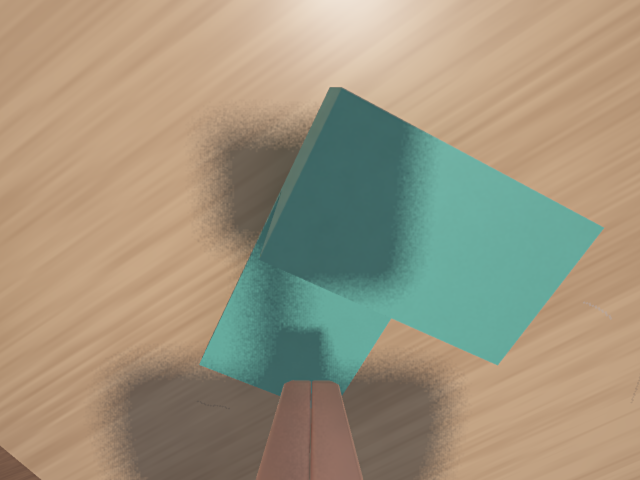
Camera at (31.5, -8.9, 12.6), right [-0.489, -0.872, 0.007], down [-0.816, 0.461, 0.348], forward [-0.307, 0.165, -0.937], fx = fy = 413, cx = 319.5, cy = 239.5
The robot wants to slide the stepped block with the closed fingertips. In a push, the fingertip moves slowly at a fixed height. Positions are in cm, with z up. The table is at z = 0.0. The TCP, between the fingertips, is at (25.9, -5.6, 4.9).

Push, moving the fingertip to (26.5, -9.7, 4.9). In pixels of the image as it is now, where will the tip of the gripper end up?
(465, 286)

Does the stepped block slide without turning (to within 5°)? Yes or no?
No
